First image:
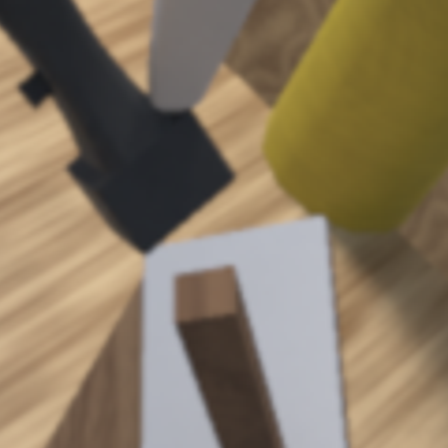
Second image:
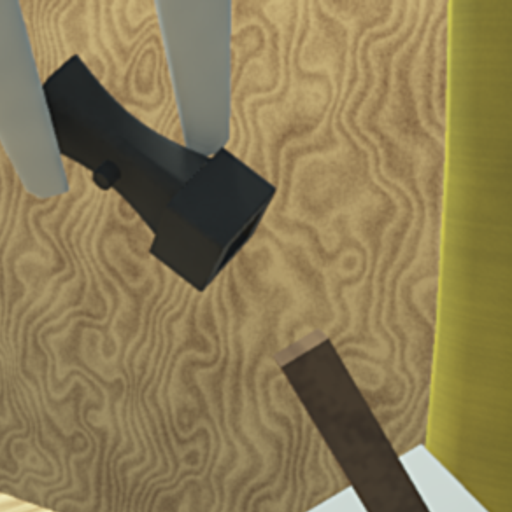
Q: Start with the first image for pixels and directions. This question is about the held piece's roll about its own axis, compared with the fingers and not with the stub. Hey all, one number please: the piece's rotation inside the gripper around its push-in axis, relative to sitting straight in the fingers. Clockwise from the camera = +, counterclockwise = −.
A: -19°

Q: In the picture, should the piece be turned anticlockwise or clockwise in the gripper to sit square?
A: clockwise

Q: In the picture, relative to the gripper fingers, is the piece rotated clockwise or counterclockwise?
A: It's rotated counterclockwise.

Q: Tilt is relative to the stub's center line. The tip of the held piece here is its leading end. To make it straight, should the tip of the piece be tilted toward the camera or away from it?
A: The tip should be tilted 21° away from the camera.

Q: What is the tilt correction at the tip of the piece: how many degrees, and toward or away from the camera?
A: 21° away from the camera

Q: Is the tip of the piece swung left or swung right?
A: It's swung right.

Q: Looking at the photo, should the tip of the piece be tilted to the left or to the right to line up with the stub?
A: To the left.

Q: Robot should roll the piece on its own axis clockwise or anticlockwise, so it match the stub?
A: clockwise

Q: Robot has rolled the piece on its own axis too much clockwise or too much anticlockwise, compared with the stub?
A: anticlockwise

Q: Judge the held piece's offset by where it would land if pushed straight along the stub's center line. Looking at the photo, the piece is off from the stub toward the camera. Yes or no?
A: Yes
